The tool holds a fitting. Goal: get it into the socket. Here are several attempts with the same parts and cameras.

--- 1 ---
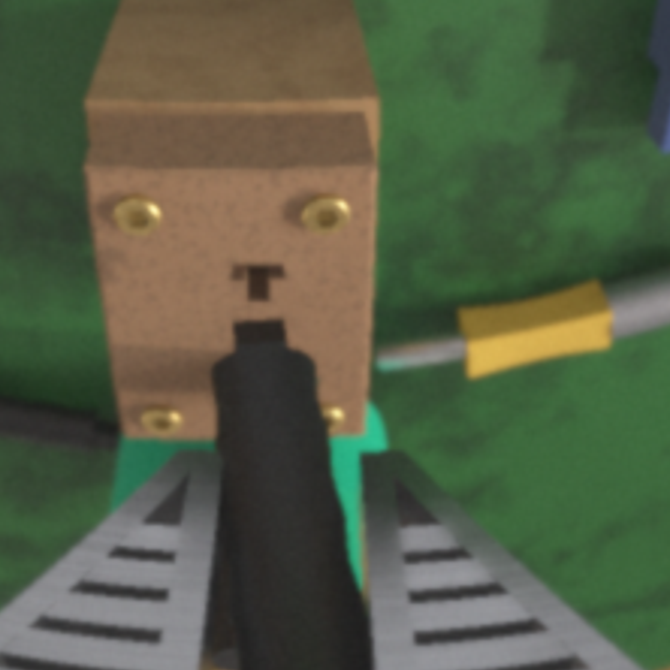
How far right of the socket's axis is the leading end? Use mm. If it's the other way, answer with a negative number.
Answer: 0.0
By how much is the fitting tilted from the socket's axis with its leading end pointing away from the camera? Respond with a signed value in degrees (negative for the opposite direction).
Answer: -6
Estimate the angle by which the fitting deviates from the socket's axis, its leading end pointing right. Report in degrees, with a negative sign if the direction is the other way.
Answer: -4
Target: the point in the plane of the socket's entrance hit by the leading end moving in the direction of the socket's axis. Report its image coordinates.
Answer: (257, 274)

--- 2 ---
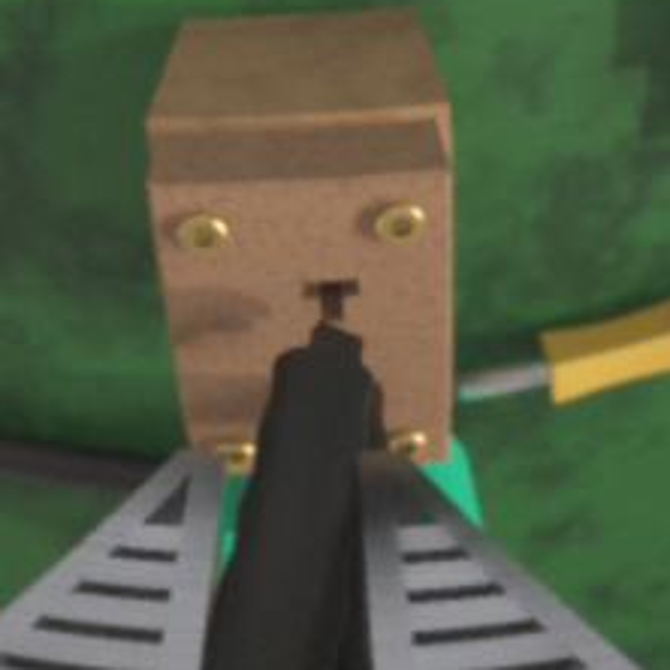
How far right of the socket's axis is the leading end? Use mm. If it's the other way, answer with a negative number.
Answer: -0.4
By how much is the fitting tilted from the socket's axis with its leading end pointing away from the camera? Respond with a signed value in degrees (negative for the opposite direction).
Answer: -5
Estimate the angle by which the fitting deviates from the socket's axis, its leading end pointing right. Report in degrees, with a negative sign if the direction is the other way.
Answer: +8
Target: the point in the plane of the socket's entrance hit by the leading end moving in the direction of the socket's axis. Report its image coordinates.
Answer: (328, 312)

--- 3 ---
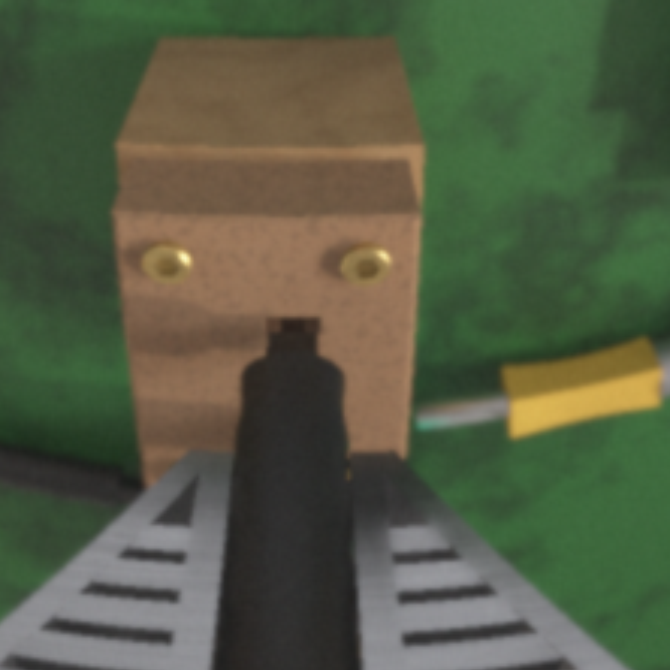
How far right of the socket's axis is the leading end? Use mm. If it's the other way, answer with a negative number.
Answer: 0.0
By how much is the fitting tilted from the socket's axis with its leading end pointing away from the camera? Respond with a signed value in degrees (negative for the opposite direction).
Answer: 0
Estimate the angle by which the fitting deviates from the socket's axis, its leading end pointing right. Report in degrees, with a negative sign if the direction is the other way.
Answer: 0
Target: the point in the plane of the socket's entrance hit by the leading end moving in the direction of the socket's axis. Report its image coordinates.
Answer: (293, 335)

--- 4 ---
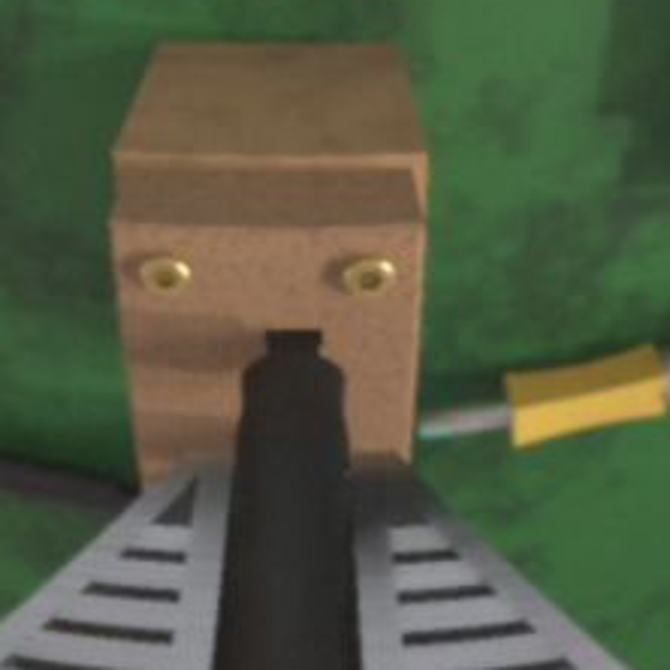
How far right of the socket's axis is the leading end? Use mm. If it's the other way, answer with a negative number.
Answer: 0.0
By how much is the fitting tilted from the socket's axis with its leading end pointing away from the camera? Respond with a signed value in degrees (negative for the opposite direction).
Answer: 0
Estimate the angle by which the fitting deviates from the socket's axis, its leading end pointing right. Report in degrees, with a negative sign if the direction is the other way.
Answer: 0
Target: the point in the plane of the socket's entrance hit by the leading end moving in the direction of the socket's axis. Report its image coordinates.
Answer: (293, 348)
